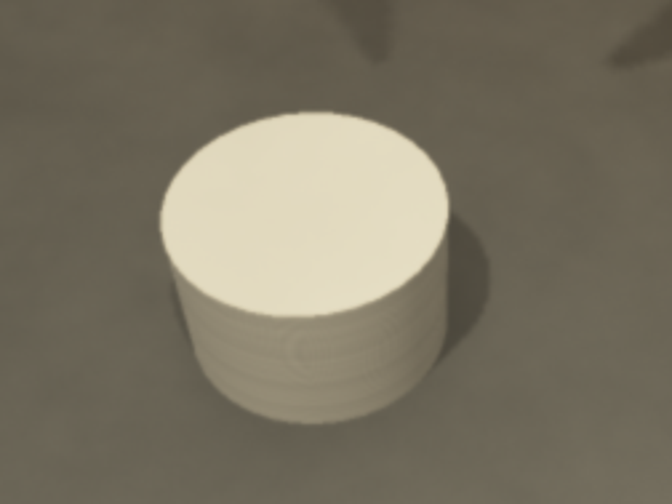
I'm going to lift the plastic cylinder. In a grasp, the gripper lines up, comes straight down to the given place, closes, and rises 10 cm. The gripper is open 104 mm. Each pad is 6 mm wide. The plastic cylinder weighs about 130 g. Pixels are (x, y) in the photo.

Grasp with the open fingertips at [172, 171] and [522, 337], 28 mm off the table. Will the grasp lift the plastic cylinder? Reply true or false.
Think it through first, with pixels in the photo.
Way in: clear.
The fingers overlap it by 13 mm from their tips.
Width at the pads: 66 mm
Once gripped, the pads press on it head-on.
Weight: about 130 g
Center of mass: [313, 266], 3 mm horizontally from the middle of where it's gripped
The pads can hold that.
Answer: true
